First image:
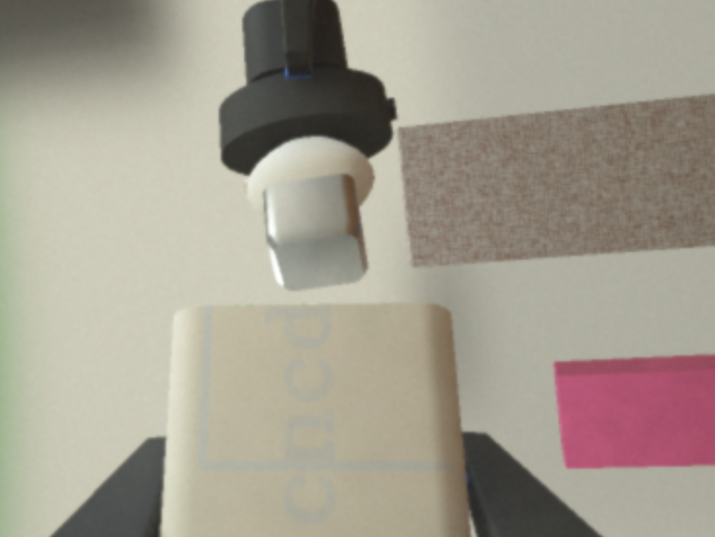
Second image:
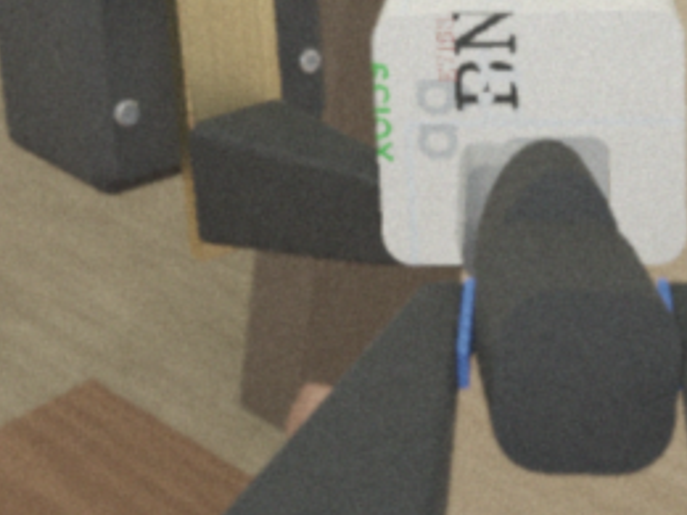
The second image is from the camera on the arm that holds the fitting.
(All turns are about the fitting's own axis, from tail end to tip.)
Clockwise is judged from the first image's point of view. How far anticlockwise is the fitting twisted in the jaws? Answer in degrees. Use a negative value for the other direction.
+5

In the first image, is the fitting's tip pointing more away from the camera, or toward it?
toward

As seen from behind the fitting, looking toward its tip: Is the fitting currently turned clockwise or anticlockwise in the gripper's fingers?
clockwise
